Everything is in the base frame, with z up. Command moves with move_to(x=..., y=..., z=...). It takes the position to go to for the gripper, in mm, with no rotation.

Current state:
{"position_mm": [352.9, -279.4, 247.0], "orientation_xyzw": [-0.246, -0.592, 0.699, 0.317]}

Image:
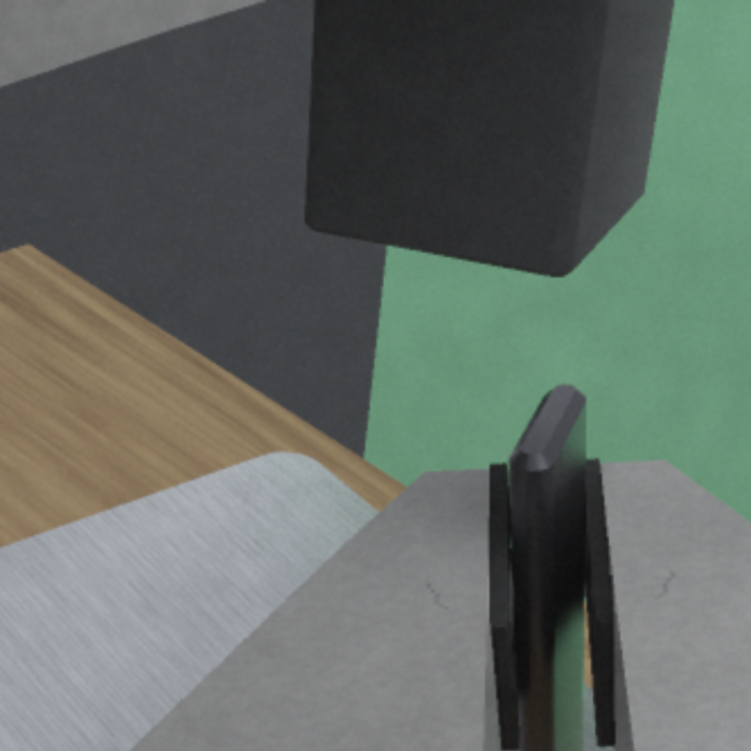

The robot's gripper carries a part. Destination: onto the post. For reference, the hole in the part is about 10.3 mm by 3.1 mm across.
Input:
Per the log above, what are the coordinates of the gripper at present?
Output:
[352.9, -279.4, 247.0]
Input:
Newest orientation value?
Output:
[-0.246, -0.592, 0.699, 0.317]
